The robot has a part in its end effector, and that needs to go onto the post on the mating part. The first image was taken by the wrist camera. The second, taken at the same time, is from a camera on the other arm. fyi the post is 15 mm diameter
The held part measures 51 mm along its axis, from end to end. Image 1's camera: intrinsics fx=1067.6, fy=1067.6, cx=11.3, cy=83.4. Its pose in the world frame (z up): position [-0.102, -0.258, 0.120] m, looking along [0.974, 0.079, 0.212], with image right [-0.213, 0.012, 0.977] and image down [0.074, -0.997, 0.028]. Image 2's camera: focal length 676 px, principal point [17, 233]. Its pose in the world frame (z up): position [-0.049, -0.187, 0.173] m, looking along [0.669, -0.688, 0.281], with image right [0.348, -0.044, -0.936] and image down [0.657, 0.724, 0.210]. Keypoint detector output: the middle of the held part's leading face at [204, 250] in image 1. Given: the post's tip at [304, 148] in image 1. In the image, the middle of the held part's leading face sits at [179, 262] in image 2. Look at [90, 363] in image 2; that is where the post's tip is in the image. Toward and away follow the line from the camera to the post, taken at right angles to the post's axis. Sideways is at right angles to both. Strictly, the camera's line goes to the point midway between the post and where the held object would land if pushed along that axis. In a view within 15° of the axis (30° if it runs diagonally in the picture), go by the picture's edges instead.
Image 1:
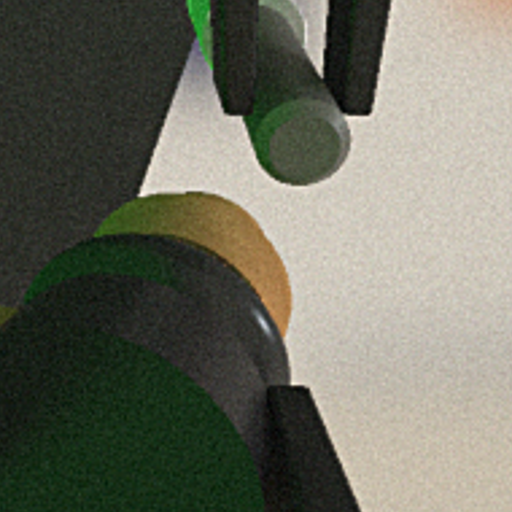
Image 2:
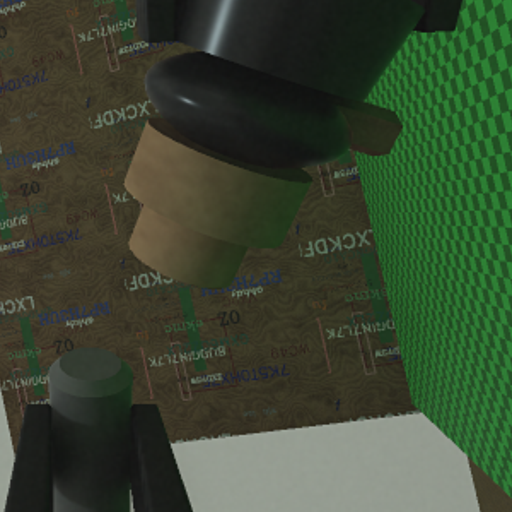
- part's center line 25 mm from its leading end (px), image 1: [157, 343]
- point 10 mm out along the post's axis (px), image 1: [317, 176]
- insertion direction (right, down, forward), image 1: [0.07, -0.35, 0.93]
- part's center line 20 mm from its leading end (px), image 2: [222, 160]
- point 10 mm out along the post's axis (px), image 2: [89, 313]
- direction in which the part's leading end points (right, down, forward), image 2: [-0.29, 0.89, 0.36]
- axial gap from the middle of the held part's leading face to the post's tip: 15 mm
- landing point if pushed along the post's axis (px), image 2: [176, 334]
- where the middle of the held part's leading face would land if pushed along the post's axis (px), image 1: [195, 204]
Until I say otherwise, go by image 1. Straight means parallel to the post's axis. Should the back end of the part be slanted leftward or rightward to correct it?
It should be slanted rightward.
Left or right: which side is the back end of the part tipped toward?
Left
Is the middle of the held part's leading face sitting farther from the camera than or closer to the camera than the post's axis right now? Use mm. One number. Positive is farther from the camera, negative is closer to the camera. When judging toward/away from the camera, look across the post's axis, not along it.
+4
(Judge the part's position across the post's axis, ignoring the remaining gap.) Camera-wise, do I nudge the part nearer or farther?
nearer
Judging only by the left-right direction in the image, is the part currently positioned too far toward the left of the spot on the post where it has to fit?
Yes
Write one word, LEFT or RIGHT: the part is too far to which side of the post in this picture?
LEFT
